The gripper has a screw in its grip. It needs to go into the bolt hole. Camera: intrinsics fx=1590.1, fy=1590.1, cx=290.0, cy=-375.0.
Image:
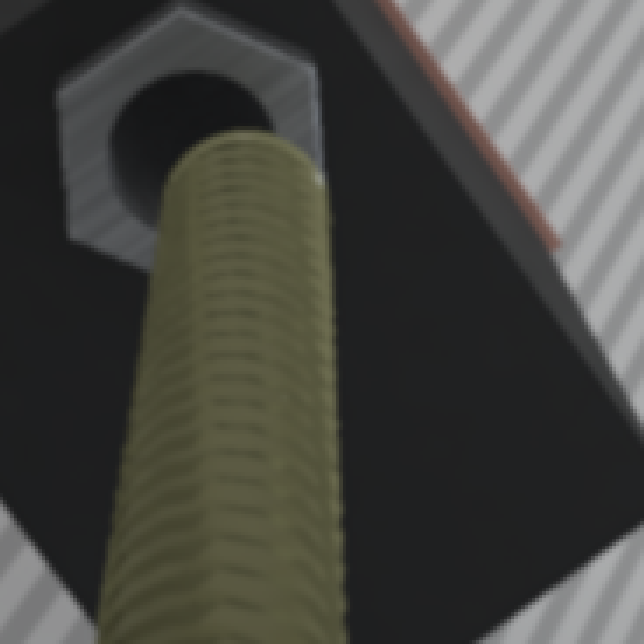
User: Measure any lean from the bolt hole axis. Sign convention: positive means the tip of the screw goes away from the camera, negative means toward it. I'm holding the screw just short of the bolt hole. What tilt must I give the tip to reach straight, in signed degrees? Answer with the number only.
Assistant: 6.4

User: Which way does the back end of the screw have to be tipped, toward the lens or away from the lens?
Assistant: Toward the lens

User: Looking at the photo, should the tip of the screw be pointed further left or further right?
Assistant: It should be pointed further left.

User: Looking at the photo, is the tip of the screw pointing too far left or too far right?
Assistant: It's pointing too far right.

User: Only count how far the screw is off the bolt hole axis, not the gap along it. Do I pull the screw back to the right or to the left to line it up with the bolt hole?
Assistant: left
